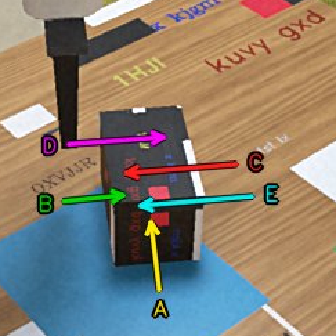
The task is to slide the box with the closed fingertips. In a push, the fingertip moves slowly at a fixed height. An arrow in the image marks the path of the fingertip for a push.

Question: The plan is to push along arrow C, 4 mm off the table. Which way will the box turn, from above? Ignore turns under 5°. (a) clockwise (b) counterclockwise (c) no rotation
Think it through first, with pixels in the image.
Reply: The push goes from (236, 164) to (126, 173).
In the image, it goes mostly left.
The center of mass is at (148, 183). Projected to the push's height, it's at (147, 210).
The push's line passes above the center of mass.
Pushing left, above the center of mass, turns it counterclockwise.
Answer: b
